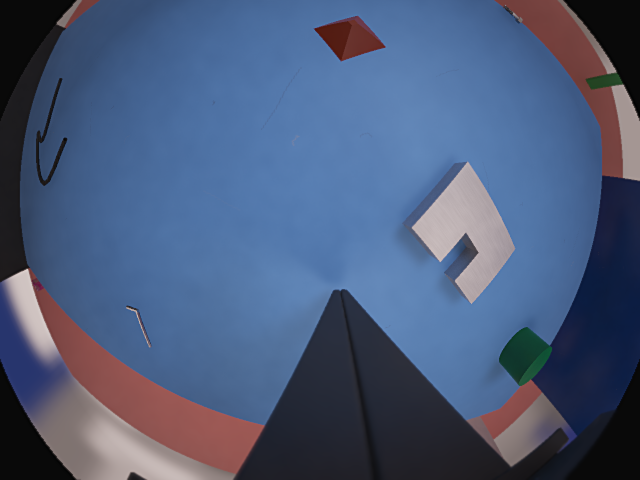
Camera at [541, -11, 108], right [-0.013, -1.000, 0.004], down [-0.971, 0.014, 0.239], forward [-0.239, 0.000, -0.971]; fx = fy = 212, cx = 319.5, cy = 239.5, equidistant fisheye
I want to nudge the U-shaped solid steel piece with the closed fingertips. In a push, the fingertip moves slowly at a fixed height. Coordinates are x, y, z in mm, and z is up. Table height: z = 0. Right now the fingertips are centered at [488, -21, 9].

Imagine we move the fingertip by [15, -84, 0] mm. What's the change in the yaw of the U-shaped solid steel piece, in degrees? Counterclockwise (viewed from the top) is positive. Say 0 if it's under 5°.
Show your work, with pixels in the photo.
The push goes from [339, 292] to [474, 260].
In the photo, it goes mostly right.
The center of mass is at [470, 235].
The push's line passes below the center of mass.
Pushing right, below the center of mass, turns it counterclockwise.
Answer: 18
